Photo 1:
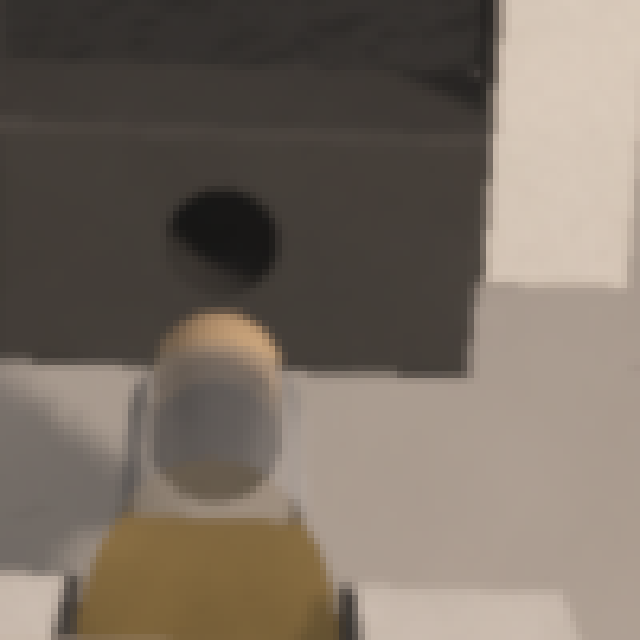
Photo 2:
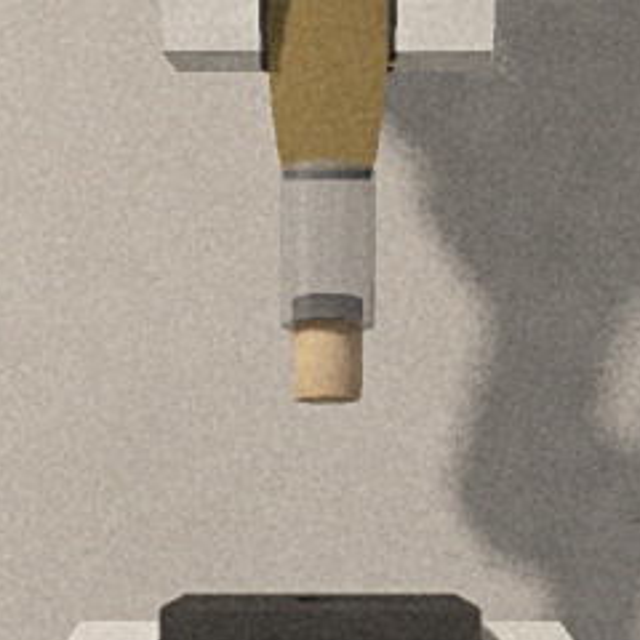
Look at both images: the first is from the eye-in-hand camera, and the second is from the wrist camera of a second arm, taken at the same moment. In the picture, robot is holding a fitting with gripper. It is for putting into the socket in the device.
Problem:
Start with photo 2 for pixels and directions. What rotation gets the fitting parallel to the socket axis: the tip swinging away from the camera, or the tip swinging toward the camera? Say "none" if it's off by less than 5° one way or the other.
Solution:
none
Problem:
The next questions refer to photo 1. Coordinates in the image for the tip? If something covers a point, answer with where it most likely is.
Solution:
[217, 369]
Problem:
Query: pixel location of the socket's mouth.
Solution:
[222, 243]
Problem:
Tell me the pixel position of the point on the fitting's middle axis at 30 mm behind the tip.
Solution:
[209, 583]
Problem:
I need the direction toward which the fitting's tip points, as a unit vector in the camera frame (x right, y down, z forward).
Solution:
[0.02, -0.49, 0.87]
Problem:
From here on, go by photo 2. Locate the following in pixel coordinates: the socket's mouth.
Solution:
[327, 599]
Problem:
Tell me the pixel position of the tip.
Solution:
[327, 400]
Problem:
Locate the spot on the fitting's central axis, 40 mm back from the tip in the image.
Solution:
[327, 43]
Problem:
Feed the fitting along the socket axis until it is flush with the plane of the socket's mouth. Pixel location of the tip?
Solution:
[327, 599]
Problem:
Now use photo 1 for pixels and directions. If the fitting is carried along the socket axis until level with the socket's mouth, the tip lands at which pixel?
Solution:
[222, 243]
